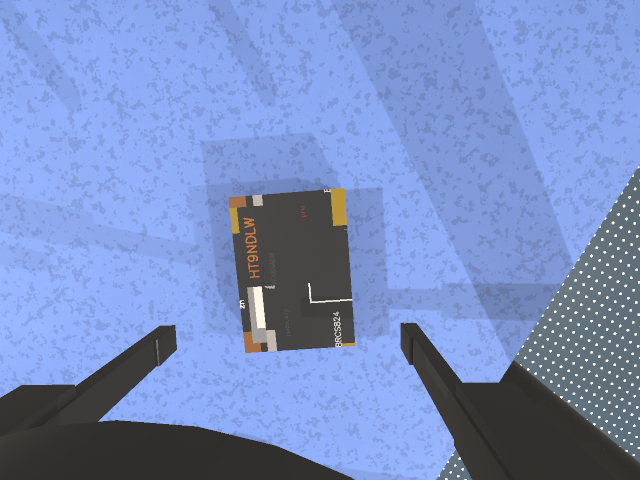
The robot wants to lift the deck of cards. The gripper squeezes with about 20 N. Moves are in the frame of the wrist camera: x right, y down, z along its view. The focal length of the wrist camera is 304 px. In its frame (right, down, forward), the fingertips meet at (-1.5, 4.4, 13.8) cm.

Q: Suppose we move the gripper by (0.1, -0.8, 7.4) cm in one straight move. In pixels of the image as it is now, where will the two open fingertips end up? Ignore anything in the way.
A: (228, 291) and (374, 290)

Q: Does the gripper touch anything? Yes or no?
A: Yes

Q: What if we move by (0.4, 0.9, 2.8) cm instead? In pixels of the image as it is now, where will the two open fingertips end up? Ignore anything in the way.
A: (208, 337) and (394, 336)

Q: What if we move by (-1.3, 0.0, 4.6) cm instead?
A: (190, 313) and (358, 311)
